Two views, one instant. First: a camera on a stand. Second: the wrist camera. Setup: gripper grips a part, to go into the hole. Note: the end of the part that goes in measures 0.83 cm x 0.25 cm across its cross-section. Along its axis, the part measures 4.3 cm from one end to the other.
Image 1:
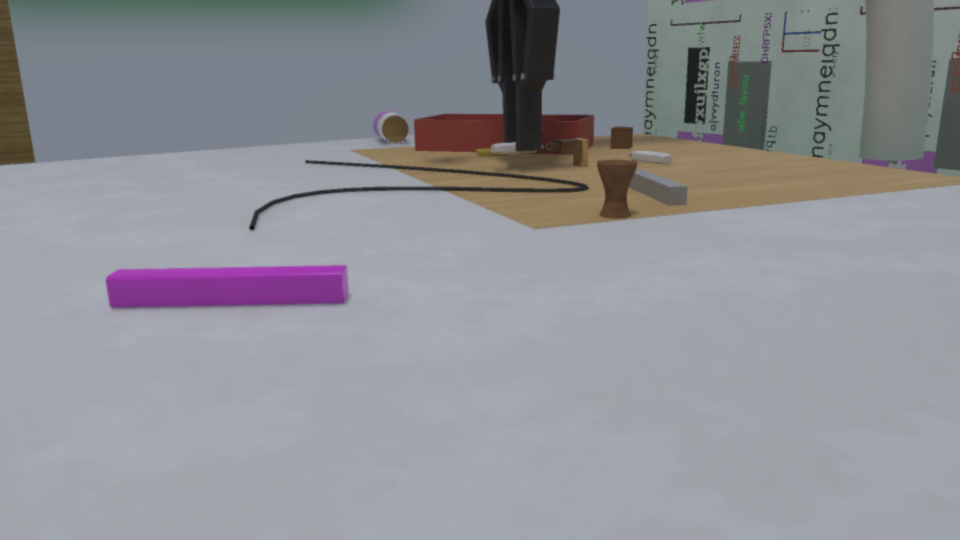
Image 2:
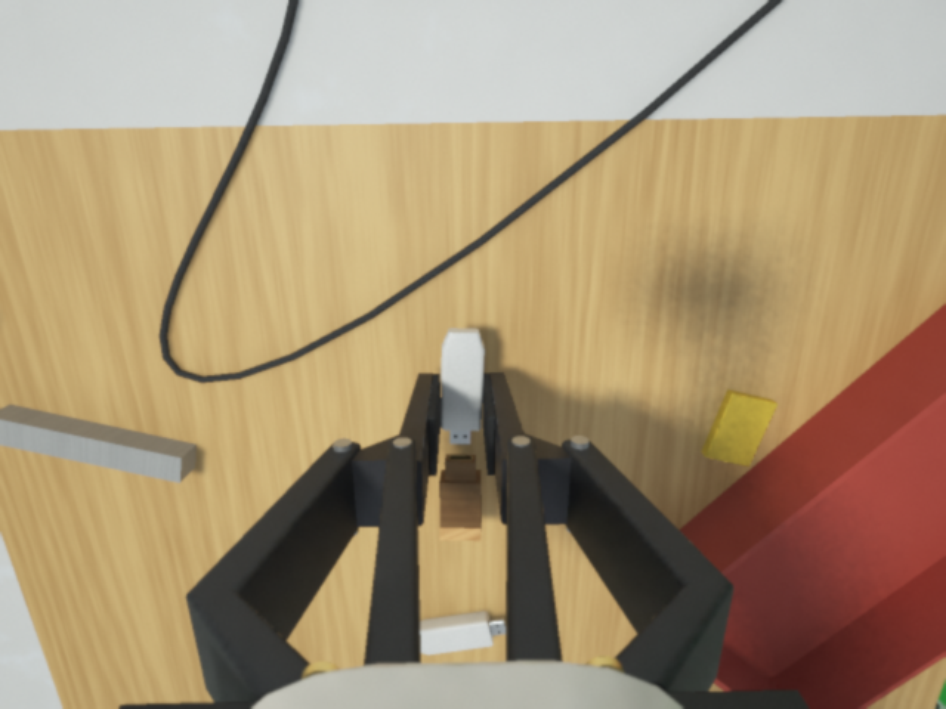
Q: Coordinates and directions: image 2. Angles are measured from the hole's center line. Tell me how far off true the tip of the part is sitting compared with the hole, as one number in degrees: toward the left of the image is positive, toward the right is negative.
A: 2°
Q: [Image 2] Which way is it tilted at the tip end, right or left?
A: left
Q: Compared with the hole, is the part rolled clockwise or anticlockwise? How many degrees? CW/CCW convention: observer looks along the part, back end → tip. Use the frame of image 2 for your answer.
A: anticlockwise, 3°
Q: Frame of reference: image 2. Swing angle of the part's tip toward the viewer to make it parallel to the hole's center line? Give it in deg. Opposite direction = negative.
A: 0
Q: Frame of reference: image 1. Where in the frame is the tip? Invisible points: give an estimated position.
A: x=541, y=146
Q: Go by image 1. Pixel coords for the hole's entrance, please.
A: x=548, y=147
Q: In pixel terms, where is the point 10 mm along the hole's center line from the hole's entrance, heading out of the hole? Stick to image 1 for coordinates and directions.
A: x=537, y=147
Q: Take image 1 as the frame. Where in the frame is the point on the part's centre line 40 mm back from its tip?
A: x=496, y=148
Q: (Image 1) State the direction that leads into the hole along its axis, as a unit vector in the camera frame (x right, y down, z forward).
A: [0.93, -0.11, 0.36]
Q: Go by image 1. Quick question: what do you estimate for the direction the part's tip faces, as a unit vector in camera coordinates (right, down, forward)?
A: [0.94, -0.10, 0.33]
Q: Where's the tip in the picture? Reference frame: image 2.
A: x=460, y=442
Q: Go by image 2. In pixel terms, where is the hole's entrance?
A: x=460, y=457
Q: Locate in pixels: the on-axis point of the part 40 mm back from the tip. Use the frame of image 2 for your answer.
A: x=463, y=339
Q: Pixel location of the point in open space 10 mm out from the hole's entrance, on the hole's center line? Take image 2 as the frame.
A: x=460, y=433
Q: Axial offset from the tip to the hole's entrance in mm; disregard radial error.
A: 6.6 mm
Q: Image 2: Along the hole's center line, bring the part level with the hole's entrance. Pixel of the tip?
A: x=460, y=458
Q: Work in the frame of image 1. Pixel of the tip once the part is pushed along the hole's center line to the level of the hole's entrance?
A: x=548, y=146
